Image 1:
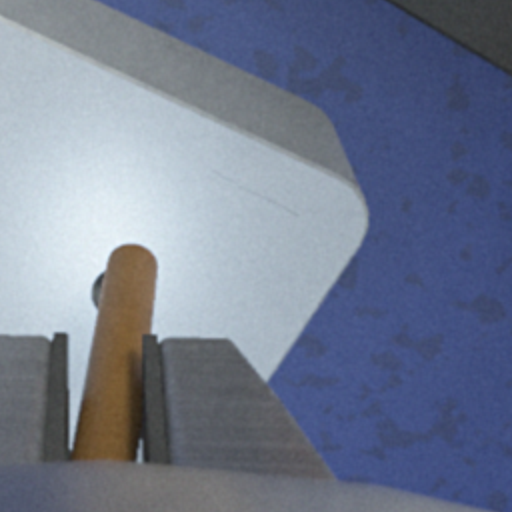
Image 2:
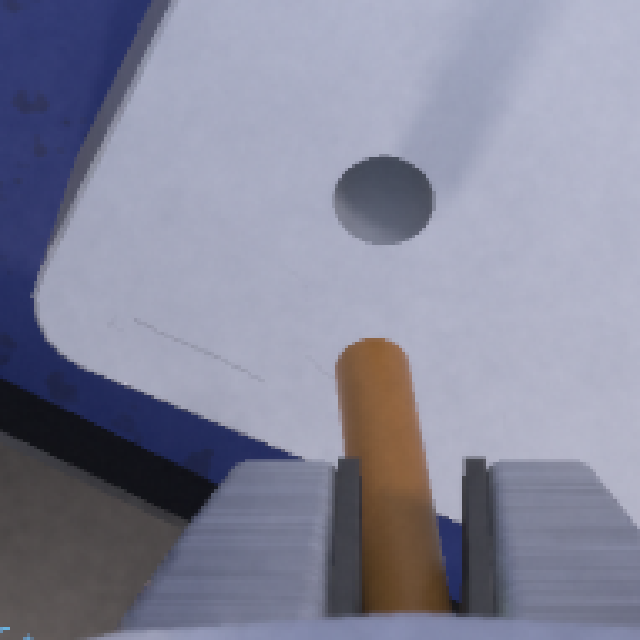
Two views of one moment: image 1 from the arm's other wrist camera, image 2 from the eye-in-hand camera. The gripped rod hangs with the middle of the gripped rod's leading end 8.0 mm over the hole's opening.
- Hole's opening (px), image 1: (123, 293)
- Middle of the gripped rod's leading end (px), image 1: (132, 266)
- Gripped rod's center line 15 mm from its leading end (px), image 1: (118, 357)
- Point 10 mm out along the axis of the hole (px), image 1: (125, 352)
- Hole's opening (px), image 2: (383, 201)
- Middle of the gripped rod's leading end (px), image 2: (372, 369)
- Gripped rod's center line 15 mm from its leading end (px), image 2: (393, 511)
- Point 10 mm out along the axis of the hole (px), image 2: (381, 275)
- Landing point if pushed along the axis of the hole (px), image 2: (374, 306)
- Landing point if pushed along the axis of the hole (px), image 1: (130, 223)
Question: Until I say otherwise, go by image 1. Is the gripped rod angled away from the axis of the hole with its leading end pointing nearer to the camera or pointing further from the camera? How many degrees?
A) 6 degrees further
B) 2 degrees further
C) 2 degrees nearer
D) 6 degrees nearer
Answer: B
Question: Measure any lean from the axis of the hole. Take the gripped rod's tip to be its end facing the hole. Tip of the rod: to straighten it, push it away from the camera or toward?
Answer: Toward
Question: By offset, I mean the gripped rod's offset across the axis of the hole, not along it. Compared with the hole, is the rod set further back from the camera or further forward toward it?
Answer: Further forward
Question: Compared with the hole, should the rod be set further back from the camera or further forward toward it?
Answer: Further back
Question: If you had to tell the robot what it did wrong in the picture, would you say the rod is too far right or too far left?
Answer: I'd say it's too far right.
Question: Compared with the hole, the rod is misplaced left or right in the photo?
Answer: Right
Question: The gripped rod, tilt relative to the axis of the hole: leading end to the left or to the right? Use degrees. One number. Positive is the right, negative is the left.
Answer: 6
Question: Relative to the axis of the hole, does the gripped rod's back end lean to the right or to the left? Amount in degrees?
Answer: Left, 6 degrees
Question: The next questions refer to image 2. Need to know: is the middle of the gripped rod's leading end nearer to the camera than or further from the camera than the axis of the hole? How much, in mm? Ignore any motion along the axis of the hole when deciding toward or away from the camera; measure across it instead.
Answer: Further, 8 mm
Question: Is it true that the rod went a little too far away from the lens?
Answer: Yes
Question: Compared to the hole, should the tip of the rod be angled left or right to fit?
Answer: Right.
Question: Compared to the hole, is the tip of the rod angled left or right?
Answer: Left.
